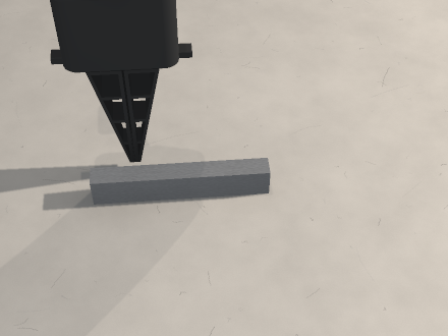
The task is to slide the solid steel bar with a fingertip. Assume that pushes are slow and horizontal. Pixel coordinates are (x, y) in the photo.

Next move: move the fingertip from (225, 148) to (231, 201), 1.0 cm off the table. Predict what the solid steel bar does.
It slides, and turns clockwise by about 30° (seen from above).
